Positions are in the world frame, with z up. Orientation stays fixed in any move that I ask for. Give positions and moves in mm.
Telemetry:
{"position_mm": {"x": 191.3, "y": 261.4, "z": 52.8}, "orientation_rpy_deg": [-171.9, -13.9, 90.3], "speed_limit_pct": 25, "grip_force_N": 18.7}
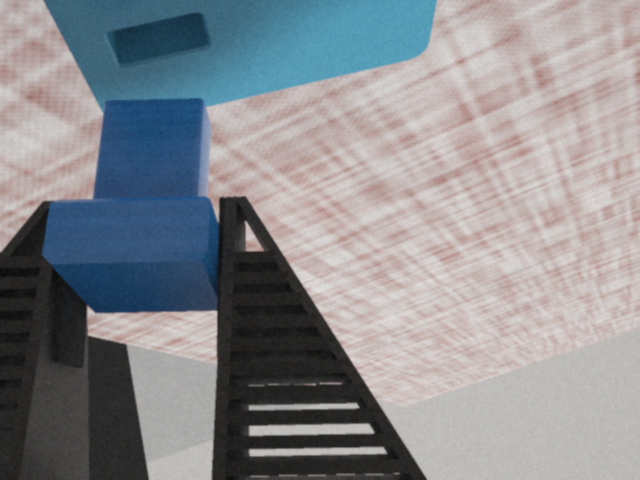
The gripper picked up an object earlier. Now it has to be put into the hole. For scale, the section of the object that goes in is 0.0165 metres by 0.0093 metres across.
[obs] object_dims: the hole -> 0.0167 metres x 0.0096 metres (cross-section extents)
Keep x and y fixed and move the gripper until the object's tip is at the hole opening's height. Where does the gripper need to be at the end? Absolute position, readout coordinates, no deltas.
{"x": 191.3, "y": 261.4, "z": 37.5}
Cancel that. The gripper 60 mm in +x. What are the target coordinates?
{"x": 251.3, "y": 261.4, "z": 52.8}
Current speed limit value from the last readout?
25%
